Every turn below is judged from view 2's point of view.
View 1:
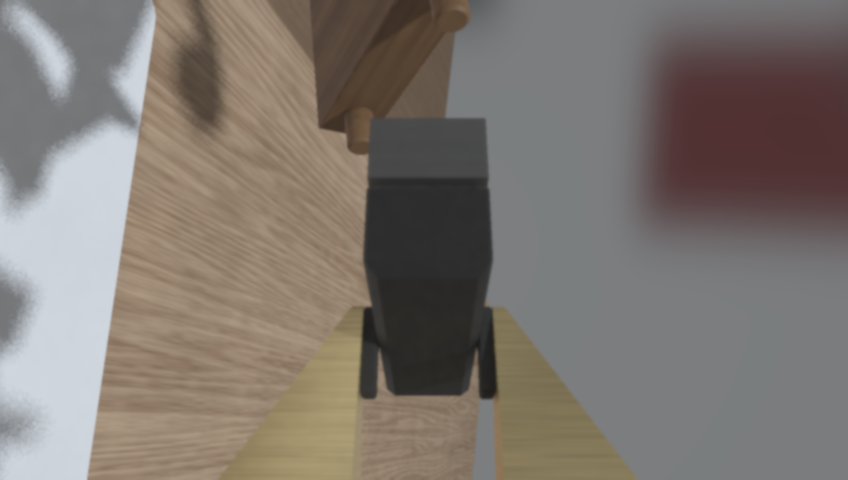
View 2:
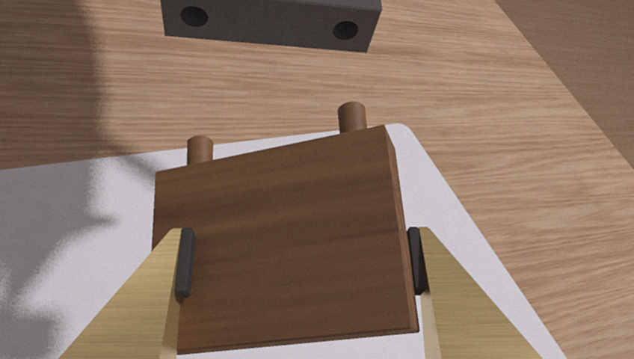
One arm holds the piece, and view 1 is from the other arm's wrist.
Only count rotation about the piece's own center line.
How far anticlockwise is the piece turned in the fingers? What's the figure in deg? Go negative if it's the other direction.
19.8
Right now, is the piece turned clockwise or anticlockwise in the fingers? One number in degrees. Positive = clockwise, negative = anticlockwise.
-19.8
